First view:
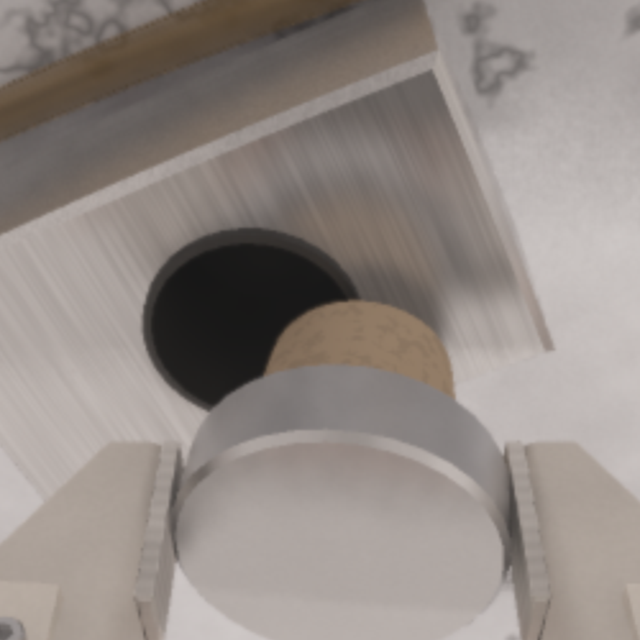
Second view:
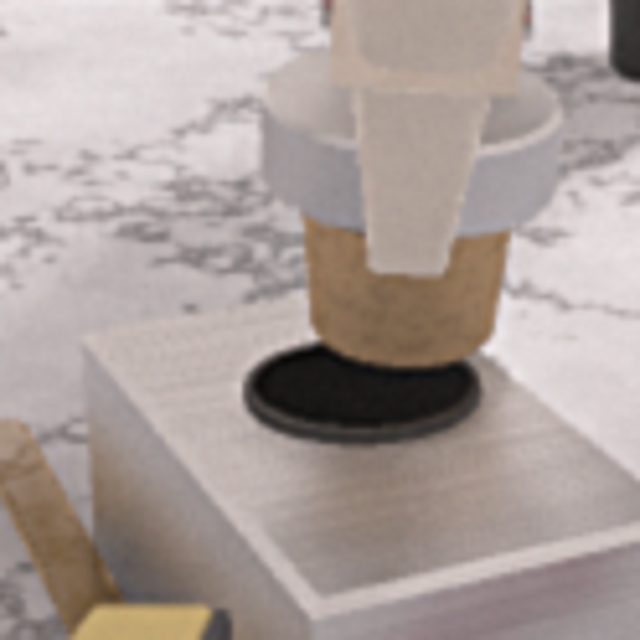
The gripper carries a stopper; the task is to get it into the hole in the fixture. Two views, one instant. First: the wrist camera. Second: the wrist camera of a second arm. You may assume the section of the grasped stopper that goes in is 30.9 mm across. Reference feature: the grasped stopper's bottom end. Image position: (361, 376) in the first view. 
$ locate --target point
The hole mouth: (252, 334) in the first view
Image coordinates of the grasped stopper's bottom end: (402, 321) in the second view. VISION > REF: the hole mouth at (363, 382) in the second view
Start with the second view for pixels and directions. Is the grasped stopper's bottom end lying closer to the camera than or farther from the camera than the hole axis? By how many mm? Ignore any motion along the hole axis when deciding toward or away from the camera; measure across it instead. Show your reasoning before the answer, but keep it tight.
The second view: leading end at (402, 321), hole at (363, 382)
The first view: leading end at (361, 376), hole at (252, 334)
Let g be the gap along the axis, d the offset away from the second view's camera, and s the offset to the right in the second view
s ≈ 6.0 mm
In the second view it looks 9.0 mm out along the axis: 0.91 g + 0.41 d = 9.0
In the first view it looks 17.2 mm across the axis (right is positive): 0.99 d + 0.16 s = 17.2
Solving: g = 2.5 mm, d = 16.4 mm
Final answer: 16.4 mm farther
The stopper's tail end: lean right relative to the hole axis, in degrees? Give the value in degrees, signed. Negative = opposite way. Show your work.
Leading end at (402, 321)
10 mm back along its center line: (405, 262)
If it were straight, that would be at (402, 260)
The difference has a component of 3.4 px right
At about 6.73 px/mm, that's 3.4 / 6.73 = 0.5 mm
Its tail end leans asin(0.5 / 10) = 3° that way, so its leading end points left
Final answer: +3
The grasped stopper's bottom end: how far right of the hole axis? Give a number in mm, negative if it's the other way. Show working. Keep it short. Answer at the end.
Leading end at (402, 321), hole at (363, 382)
Gap along the axis ≈ 2.6 mm
Pushed straight in, it lands at (403, 337)
Its miss has a component of 40.4 px right
Scale that way ≈ 6.79 px/mm
Offset = 40.4 / 6.79 = 5.9 mm
Final answer: +5.9
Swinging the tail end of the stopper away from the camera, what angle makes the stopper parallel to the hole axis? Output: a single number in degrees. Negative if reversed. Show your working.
If it were straight, the stopper would be seen about 68° from end-on
It's seen about 62° from end-on
Its tail end leans 68 - 62 = 6° closer to the camera, so its leading end points farther from the camera
Final answer: +6
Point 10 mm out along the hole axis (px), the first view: (247, 372)
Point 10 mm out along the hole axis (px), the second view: (362, 317)
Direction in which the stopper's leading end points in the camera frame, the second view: [-0.11, 0.87, 0.49]
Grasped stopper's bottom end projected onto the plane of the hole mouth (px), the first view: (361, 366)
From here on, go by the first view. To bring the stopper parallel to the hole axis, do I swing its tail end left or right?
Right
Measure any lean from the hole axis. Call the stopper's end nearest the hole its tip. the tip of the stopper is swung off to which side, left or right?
right
